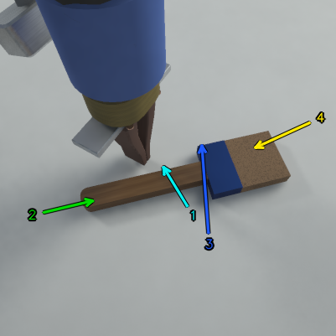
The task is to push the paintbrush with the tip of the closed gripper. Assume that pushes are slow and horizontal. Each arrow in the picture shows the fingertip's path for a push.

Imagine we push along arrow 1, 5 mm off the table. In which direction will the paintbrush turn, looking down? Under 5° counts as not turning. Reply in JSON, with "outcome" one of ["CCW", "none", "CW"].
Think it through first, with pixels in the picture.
The push goes from (187, 206) to (163, 167).
In the picture, it goes mostly up.
The center of mass is at (204, 172).
The push's line passes left of the center of mass.
Pushing up, left of the center of mass, turns it clockwise.
Answer: {"outcome": "CW"}
